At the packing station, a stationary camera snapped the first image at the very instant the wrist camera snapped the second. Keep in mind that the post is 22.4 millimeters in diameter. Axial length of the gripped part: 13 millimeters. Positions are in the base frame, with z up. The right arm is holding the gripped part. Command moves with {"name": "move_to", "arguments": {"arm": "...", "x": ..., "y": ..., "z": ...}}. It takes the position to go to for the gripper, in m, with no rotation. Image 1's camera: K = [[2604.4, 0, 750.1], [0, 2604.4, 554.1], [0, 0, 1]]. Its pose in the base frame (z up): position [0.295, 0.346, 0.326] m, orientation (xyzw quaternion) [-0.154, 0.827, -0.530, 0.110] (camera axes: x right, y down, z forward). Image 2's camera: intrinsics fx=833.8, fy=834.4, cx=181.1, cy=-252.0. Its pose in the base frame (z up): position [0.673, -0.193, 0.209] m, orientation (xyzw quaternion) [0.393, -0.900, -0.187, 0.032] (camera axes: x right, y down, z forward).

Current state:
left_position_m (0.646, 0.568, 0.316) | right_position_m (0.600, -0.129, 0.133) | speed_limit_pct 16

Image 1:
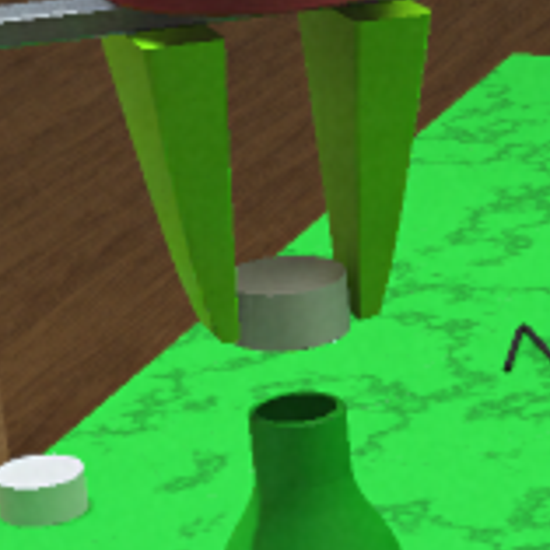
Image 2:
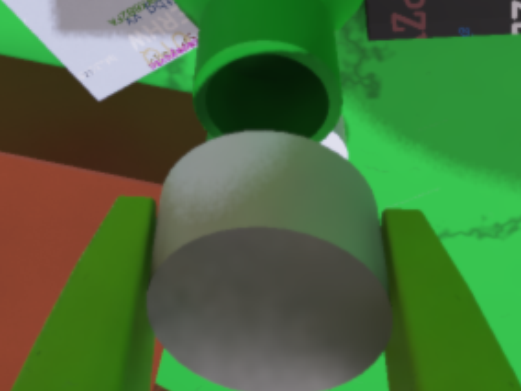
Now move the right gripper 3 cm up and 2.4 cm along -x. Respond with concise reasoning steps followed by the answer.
Now at (0.600, -0.129, 0.133)
Move by (-0.024, 0.000, 0.030)
x: 0.600 - 0.024 = 0.576
y: -0.129 + 0.000 = -0.129
z: 0.133 + 0.030 = 0.163
Answer: {"name": "move_to", "arguments": {"arm": "right", "x": 0.576, "y": -0.129, "z": 0.163}}
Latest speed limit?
16%
